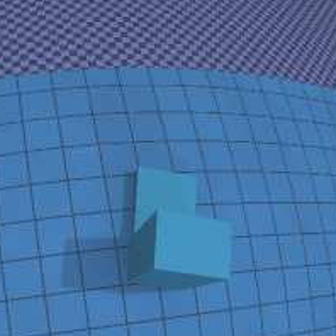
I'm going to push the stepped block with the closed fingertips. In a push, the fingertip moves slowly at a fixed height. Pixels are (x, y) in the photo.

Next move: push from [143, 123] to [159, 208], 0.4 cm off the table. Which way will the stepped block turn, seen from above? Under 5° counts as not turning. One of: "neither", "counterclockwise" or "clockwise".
neither
